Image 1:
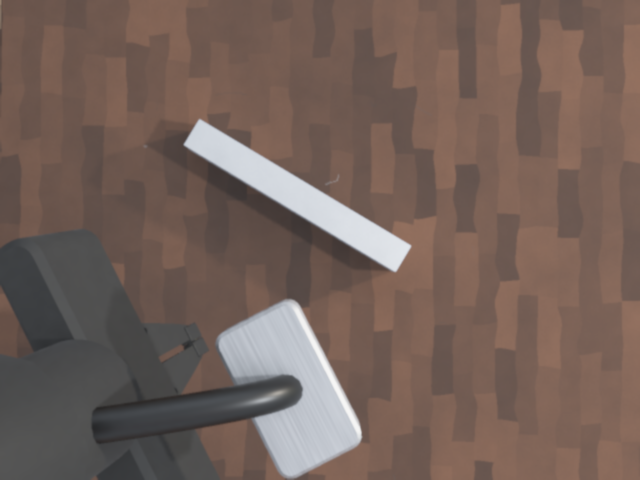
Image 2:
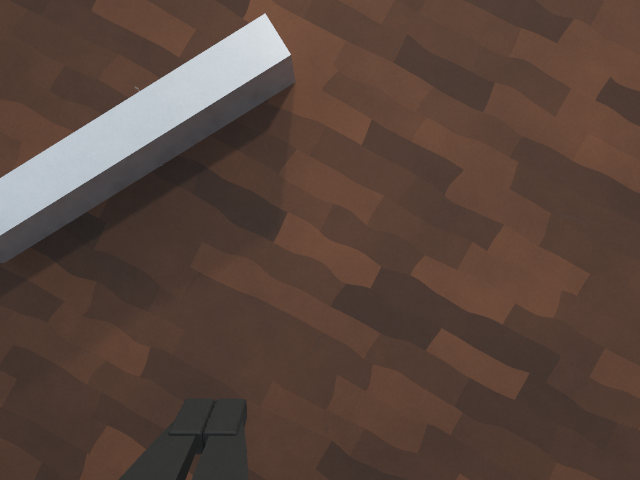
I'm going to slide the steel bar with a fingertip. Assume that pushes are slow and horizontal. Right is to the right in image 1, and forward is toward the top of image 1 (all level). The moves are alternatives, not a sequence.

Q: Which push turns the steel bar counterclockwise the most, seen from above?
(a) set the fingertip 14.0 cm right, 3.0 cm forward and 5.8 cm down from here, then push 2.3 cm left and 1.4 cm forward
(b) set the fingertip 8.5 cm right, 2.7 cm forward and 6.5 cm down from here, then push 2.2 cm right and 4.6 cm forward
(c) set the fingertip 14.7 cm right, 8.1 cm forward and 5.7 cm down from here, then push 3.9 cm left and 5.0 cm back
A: (b)

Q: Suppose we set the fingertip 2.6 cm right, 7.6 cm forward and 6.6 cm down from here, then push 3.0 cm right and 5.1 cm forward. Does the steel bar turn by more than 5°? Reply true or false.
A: true

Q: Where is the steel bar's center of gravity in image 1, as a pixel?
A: (297, 197)

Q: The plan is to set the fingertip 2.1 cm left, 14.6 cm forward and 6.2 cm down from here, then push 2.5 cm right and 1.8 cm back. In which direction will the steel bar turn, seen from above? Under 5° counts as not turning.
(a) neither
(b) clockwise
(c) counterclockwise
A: a
